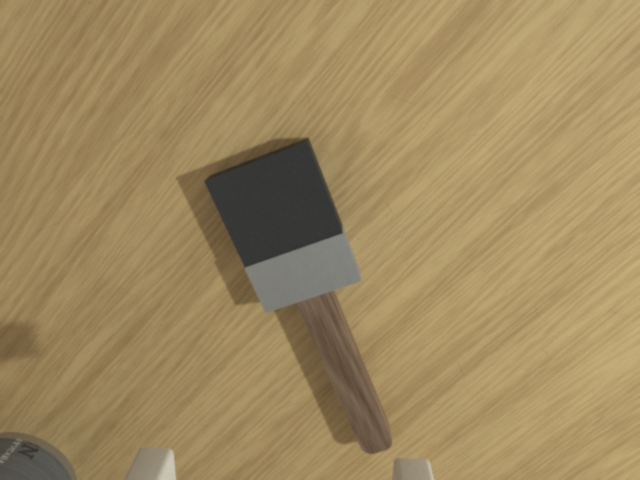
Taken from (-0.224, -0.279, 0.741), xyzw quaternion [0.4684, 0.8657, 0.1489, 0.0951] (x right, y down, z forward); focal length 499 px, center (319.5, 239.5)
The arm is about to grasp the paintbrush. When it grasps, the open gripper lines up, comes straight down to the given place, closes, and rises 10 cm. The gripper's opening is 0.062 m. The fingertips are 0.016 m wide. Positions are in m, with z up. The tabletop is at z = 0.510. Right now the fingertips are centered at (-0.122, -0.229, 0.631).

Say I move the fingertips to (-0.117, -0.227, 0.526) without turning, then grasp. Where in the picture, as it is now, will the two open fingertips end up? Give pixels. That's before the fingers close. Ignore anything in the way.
(238, 311) and (365, 316)

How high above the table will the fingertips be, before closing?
0.016 m

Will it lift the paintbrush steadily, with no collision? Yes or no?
No

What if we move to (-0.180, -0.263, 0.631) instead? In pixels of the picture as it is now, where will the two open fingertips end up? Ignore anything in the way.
(160, 252) and (419, 262)

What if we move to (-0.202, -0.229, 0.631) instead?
(326, 256) and (587, 266)

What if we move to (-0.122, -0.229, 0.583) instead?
(213, 371) and (377, 378)

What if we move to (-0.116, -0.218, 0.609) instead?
(216, 447) and (401, 455)

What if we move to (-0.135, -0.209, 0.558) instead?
(283, 337) and (430, 343)
